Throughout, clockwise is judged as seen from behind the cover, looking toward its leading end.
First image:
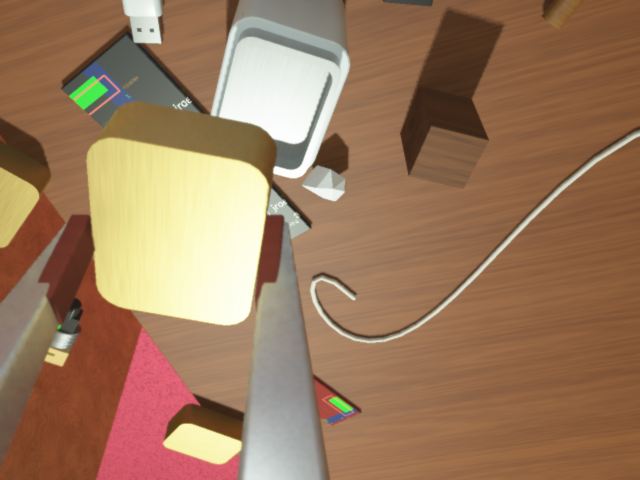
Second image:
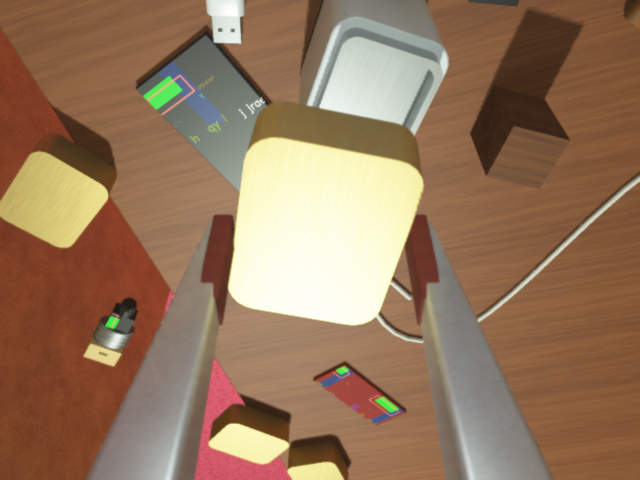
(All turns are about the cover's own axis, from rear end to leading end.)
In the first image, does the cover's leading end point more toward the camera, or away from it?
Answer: Away
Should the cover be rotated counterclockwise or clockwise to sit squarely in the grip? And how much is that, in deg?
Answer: Counterclockwise, 11°
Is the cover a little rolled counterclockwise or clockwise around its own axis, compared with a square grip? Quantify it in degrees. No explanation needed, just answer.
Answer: Clockwise, 11°
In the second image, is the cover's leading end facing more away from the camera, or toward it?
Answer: Away
